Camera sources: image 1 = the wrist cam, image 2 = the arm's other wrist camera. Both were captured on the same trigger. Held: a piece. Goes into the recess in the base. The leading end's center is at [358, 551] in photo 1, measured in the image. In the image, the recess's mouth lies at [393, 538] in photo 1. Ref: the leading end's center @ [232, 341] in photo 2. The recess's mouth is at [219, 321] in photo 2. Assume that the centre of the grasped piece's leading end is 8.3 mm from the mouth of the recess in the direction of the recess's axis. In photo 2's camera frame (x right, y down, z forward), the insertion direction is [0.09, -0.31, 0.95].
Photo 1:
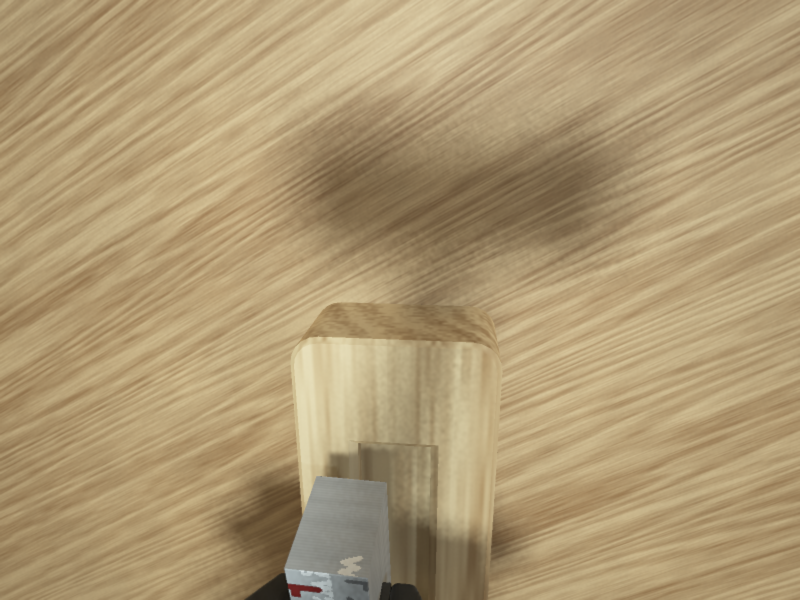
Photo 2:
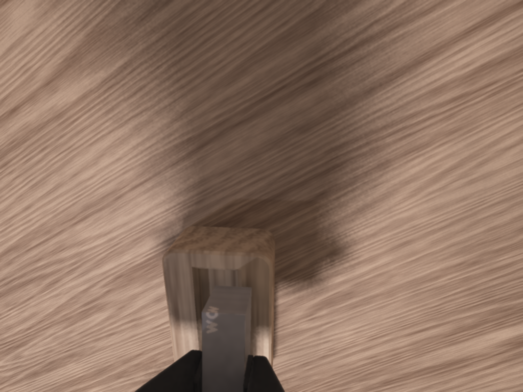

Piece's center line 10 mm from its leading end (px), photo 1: [349, 591]
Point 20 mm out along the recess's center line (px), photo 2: [207, 357]
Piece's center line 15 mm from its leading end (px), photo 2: [226, 365]
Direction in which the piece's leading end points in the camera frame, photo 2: [0.06, -0.12, 0.99]
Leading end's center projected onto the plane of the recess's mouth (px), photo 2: [236, 327]
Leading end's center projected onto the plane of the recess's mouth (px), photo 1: [363, 527]

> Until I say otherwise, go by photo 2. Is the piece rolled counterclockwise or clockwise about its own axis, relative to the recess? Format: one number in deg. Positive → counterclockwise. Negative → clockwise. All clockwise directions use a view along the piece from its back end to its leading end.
-1

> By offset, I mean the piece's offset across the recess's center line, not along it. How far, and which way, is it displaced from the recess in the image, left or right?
8.4 mm right

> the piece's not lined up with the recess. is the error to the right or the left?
to the right

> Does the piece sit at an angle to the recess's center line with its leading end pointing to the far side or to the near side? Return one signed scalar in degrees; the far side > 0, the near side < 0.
+11

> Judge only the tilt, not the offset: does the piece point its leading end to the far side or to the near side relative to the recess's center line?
Far side

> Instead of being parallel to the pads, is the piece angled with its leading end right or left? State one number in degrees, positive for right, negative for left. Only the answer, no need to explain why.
-2

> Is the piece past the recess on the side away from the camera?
Yes

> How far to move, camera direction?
0.9 mm toward the camera.
